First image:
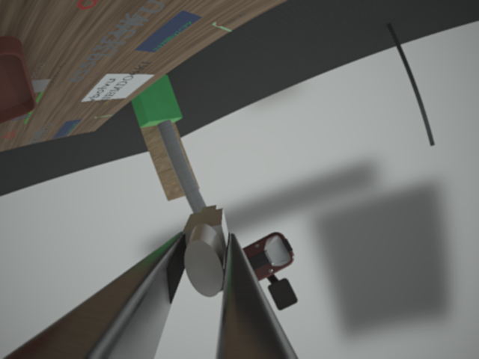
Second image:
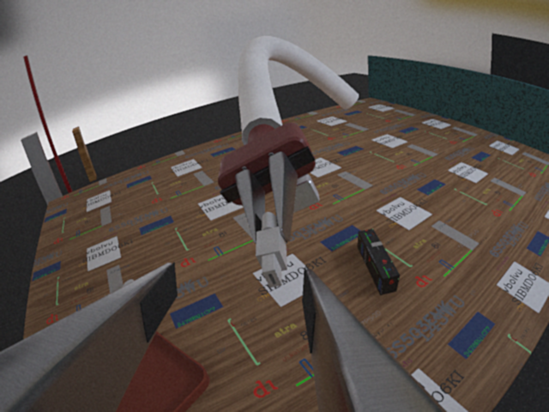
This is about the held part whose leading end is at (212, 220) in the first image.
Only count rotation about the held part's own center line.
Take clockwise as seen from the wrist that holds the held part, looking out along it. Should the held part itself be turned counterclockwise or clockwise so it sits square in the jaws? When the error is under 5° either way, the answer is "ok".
clockwise
